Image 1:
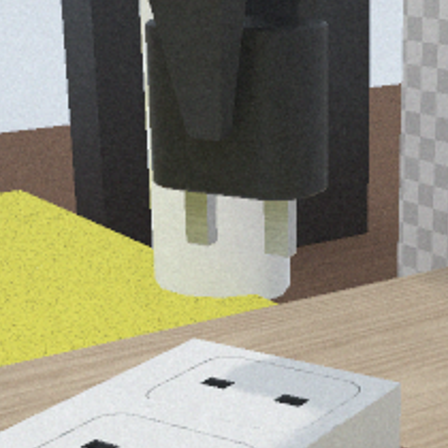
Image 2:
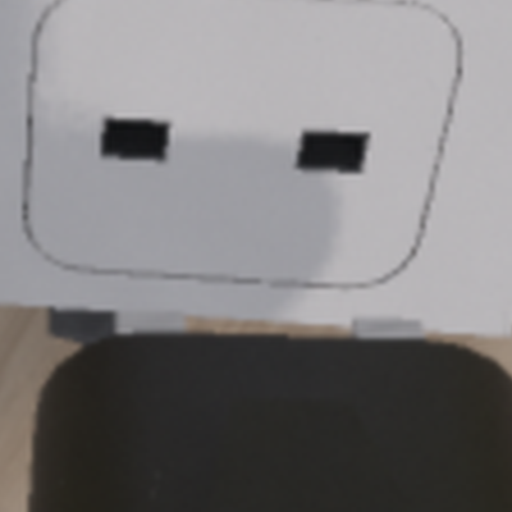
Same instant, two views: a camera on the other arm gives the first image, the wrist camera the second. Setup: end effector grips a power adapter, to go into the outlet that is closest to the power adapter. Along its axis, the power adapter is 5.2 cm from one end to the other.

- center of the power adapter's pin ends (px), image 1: (240, 249)
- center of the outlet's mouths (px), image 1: (253, 391)
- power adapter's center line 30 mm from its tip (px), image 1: (237, 121)
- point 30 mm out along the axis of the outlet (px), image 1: (251, 274)
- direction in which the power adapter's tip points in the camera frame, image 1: [0.02, 0.94, 0.35]
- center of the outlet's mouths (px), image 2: (233, 145)
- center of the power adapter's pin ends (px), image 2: (265, 328)
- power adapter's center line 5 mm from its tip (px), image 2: (268, 361)
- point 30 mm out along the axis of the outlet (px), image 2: (245, 304)
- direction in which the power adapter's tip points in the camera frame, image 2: [0.07, -0.66, 0.75]
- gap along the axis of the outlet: 3.66 cm
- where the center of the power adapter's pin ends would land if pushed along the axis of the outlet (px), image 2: (248, 129)
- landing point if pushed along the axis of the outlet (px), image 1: (244, 393)

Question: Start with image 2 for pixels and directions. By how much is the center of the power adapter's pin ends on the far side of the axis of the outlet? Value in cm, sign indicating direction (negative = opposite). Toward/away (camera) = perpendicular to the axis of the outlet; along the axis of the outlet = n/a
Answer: -0.18

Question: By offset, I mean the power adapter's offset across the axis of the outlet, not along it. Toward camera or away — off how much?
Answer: 1.8 mm toward the camera.

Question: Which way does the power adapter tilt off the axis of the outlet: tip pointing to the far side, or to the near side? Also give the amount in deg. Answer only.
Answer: 0°

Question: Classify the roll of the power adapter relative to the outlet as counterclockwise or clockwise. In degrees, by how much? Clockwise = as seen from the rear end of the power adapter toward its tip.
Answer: counterclockwise, 2°

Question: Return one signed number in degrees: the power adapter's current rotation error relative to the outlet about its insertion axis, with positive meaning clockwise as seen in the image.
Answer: -2

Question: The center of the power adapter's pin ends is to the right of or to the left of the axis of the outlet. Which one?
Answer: right

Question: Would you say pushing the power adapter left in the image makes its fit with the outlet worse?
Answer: No

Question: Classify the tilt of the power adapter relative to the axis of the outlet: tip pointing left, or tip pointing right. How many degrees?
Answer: 0°
